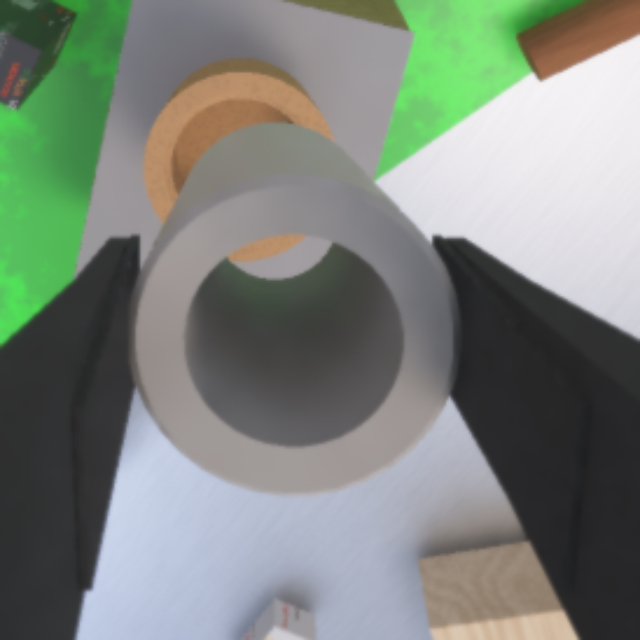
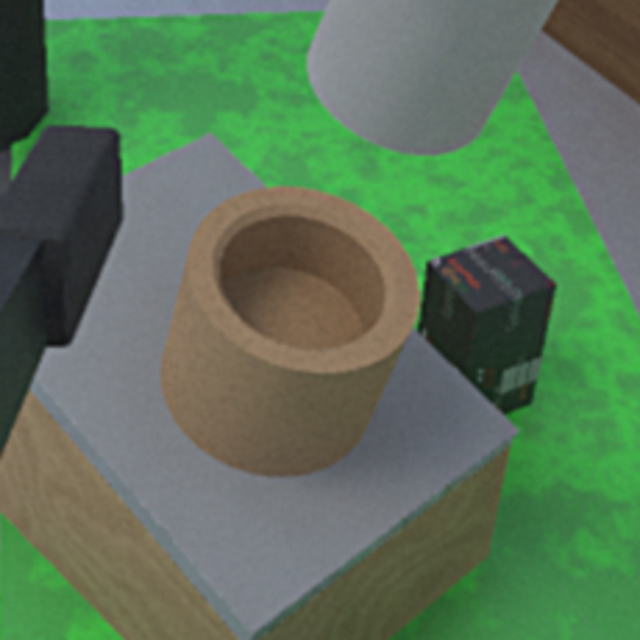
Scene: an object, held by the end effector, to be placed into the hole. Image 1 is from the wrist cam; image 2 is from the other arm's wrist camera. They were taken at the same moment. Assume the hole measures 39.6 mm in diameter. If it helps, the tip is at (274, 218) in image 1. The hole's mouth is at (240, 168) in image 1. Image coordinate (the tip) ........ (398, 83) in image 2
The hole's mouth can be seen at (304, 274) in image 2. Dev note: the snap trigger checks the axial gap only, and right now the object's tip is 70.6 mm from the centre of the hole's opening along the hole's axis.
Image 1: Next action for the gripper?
Swing the object's back end 5 degrees toward the bottom of the picture, pivoting on its tip. Shift the object 6.3 mm to the left and 7.4 mm toward the bottom of the picture. Then guide it straight in.
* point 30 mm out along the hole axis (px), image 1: (240, 197)
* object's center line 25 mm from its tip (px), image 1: (279, 252)
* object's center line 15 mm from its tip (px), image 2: (426, 27)
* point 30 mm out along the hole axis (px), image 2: (334, 187)
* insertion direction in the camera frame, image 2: [-0.18, 0.67, 0.71]
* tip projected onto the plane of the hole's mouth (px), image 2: (316, 307)
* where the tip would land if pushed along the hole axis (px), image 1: (263, 143)
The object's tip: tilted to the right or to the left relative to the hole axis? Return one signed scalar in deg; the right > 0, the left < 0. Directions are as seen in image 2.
-5
